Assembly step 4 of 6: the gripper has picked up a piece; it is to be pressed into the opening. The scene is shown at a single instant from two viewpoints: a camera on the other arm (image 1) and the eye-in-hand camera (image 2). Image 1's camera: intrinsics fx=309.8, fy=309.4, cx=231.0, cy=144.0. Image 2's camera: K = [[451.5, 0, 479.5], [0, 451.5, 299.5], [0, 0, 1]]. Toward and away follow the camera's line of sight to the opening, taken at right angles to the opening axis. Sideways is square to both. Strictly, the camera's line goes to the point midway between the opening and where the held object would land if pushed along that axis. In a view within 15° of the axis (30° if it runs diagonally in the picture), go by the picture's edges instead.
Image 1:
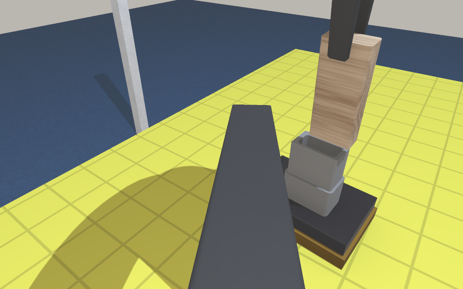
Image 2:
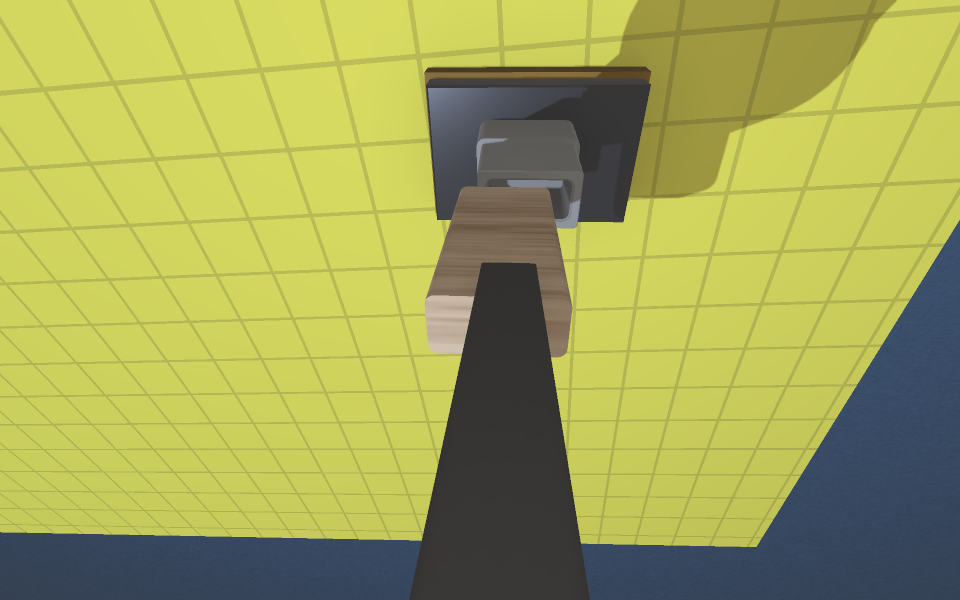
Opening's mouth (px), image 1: x=320, y=144
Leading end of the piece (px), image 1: x=332, y=136
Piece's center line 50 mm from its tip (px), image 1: x=344, y=73
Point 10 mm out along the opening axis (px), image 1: x=322, y=133
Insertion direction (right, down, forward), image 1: [0.00, 0.83, 0.56]
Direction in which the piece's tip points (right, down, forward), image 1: [0.06, 0.78, 0.63]
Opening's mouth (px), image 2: x=528, y=200
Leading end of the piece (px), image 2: x=504, y=208
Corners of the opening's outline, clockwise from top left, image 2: x=487, y=180, x=572, y=181, x=568, y=220, x=487, y=219
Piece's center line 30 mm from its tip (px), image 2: x=502, y=243
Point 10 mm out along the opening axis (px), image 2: x=529, y=213
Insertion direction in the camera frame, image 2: [0.06, -0.61, 0.79]
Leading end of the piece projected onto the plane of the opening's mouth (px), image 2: x=504, y=193
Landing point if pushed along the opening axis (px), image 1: x=329, y=150
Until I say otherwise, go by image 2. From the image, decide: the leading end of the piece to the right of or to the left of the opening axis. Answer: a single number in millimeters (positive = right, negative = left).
-8.9
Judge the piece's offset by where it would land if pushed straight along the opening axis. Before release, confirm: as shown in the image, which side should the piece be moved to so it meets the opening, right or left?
Right
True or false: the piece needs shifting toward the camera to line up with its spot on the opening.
False
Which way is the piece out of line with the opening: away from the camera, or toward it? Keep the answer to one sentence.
It is out of line toward the camera.
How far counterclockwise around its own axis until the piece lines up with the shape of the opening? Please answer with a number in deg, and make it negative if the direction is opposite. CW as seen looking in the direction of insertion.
0.0
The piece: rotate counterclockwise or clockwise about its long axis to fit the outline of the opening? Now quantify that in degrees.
0.0 degrees
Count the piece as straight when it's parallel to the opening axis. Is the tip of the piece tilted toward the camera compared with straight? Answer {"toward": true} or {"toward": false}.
{"toward": false}
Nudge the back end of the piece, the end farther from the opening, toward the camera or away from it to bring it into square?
Away from it
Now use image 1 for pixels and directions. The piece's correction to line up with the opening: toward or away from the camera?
Away
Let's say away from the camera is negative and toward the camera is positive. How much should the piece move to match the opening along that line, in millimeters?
-5.9 mm
